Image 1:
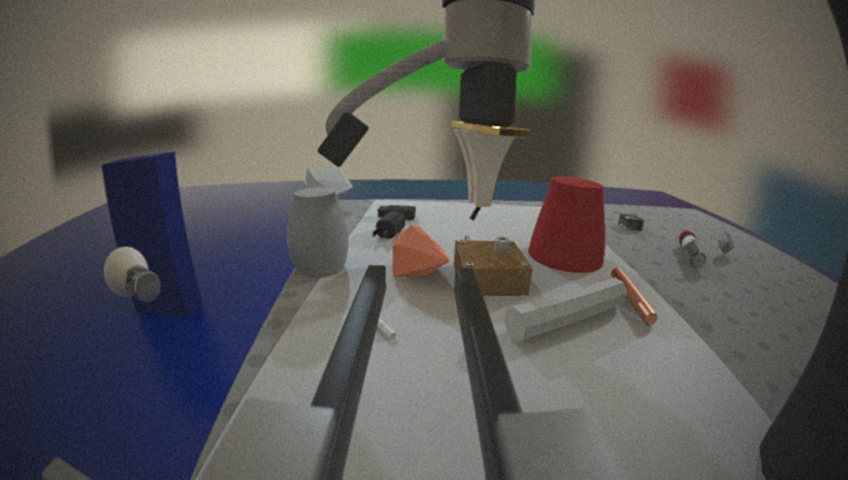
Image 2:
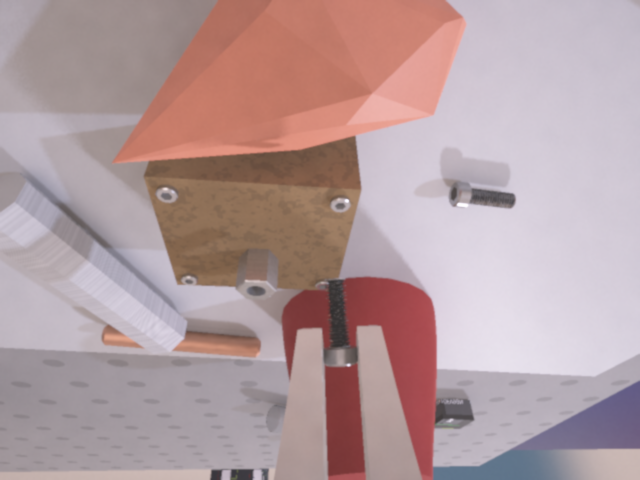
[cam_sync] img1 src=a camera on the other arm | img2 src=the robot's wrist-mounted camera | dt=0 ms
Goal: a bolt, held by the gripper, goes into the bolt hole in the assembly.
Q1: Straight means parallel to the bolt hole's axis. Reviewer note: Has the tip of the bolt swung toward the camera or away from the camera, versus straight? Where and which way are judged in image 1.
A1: The tip has swung 13° toward the camera.

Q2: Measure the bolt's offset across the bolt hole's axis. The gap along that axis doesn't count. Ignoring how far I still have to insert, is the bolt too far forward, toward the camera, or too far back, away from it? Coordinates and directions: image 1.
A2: It's too far back.

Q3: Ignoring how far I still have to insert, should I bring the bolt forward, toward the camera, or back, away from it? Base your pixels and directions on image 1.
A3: I should bring it forward.

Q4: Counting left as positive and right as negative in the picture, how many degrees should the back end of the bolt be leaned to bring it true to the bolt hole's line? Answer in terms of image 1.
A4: 27°

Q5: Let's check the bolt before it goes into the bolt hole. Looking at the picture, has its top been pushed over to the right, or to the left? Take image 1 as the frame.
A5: Right
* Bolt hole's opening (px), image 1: [502, 238]
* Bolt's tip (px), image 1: [471, 219]
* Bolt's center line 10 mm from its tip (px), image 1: [477, 210]
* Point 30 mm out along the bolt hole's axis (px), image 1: [506, 204]
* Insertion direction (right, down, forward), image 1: [-0.03, 0.94, 0.35]
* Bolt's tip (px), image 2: [335, 278]
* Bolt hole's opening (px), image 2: [256, 291]
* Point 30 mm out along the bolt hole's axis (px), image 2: [248, 381]
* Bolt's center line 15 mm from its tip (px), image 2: [339, 333]
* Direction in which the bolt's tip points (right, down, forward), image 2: [-0.07, -0.99, 0.14]
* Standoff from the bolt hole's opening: 9 mm
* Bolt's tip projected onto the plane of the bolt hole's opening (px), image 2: [333, 251]
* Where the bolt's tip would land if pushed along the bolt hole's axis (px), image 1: [470, 229]
